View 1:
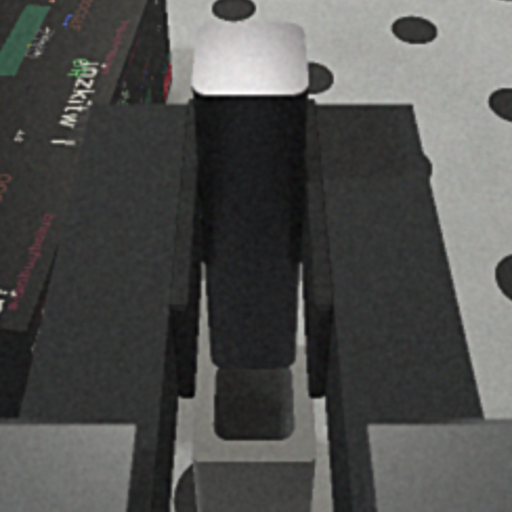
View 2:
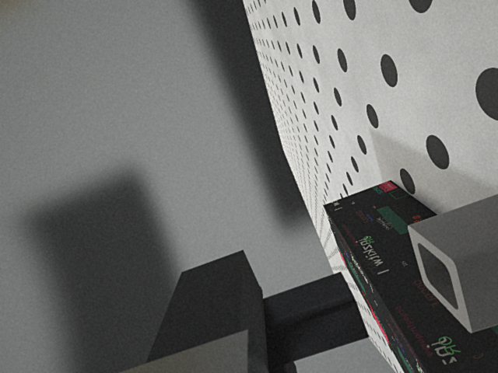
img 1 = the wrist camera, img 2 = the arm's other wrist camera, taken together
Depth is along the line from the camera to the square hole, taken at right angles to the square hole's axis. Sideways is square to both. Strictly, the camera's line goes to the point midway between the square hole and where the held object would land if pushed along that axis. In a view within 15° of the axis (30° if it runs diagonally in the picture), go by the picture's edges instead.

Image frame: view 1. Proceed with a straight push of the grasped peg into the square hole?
Yes. It's lined up and straight, so guide it straight in.
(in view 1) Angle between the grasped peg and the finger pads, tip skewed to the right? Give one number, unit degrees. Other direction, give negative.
0
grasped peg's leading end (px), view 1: (253, 329)
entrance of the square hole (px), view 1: (254, 400)
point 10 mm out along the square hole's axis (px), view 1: (253, 363)
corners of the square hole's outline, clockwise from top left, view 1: (215, 362), (292, 362), (295, 440), (212, 440)
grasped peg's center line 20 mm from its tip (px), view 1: (252, 235)
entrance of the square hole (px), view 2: (436, 274)
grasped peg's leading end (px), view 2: (354, 302)
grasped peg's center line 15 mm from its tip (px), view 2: (291, 323)
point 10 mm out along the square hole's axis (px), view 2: (392, 289)
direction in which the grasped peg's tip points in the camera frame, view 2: [0.92, -0.36, -0.11]
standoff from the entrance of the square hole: 19 mm
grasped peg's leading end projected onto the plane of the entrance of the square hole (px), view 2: (437, 275)
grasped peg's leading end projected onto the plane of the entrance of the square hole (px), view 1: (253, 401)
